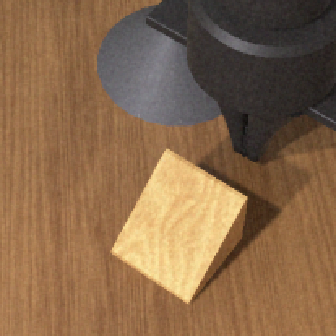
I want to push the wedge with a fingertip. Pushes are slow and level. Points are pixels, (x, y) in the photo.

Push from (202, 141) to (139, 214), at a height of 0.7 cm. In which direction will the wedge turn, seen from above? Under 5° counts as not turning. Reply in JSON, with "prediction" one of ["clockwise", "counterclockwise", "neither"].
{"prediction": "counterclockwise"}
